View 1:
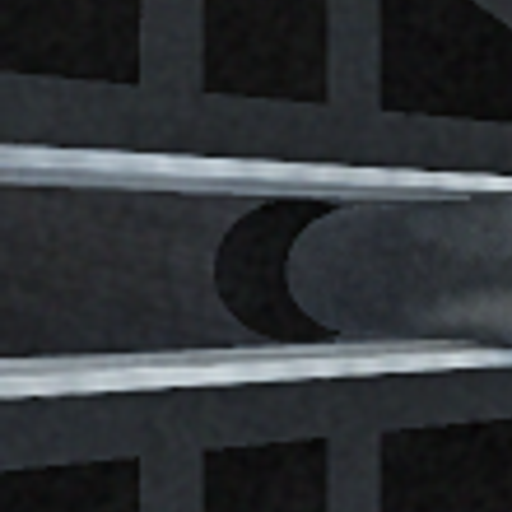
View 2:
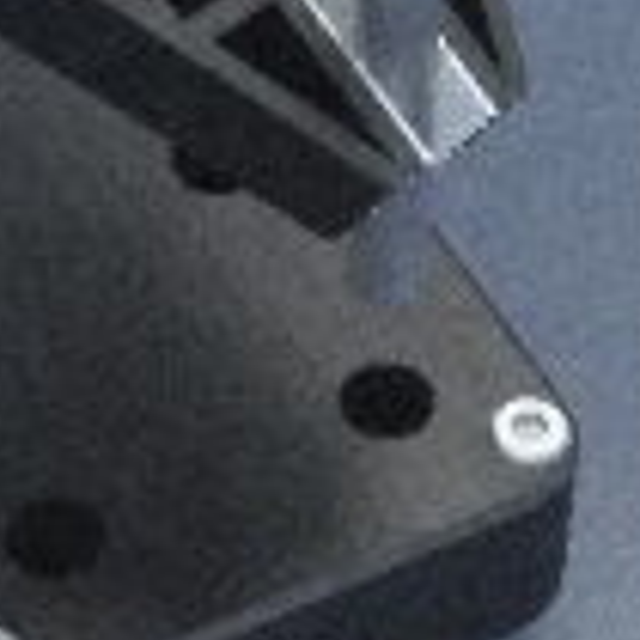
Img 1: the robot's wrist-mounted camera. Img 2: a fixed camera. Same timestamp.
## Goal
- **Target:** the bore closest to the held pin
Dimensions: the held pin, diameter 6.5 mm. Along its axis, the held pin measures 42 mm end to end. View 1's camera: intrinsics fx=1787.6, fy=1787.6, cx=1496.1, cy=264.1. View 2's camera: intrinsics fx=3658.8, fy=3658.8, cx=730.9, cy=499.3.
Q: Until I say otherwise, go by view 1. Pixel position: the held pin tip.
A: [359, 270]
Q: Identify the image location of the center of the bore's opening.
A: [301, 270]
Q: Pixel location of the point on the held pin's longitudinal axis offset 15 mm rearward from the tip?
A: [456, 270]
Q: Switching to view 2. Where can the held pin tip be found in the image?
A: [385, 277]
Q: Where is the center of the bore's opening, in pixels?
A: [387, 400]
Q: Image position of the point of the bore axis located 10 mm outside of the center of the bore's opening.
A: [391, 324]
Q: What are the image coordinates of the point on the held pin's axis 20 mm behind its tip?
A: [393, 107]
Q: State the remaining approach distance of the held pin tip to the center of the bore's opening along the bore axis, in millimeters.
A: 15 mm
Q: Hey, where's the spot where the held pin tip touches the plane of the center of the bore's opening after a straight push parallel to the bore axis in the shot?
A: [379, 394]
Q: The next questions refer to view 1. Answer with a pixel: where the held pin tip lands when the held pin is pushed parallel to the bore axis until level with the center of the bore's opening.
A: [282, 270]
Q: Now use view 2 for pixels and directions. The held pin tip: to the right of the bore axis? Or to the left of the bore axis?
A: left
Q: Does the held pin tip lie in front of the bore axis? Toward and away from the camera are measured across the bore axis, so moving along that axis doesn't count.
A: no
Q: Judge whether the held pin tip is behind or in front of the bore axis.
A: behind
